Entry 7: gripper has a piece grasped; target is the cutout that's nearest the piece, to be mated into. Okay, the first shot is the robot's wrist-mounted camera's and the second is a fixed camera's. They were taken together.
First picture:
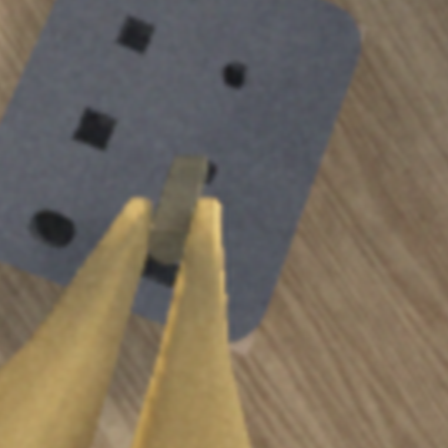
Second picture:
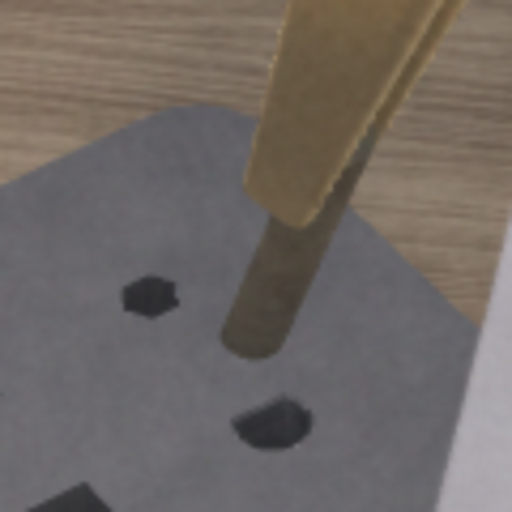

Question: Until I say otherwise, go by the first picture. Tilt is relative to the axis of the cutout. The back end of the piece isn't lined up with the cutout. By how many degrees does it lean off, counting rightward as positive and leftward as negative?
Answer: -6°

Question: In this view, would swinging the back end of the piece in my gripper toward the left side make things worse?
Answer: Yes

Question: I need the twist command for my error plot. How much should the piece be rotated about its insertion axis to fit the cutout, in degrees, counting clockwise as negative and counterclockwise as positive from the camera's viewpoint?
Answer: -22°

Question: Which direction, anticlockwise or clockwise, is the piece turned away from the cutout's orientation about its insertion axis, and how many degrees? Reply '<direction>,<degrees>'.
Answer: anticlockwise,22

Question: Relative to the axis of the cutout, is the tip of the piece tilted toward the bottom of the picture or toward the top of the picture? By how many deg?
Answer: up, 20 deg

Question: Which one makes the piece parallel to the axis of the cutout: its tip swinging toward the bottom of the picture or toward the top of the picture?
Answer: down
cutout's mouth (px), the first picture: [198, 170]
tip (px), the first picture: [189, 164]
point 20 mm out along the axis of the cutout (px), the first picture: [201, 168]
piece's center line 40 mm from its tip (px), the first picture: [173, 226]
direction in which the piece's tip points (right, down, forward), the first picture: [0.00, -0.17, 0.99]
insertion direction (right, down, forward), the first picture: [-0.12, 0.18, 0.98]
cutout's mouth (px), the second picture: [272, 421]
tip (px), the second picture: [251, 328]
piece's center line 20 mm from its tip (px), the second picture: [286, 249]
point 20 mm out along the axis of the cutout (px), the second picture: [271, 308]
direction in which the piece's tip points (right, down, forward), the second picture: [-0.08, 0.38, 0.92]
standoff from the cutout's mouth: 18 mm
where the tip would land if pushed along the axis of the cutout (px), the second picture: [252, 431]
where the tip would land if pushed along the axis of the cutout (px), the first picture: [187, 166]
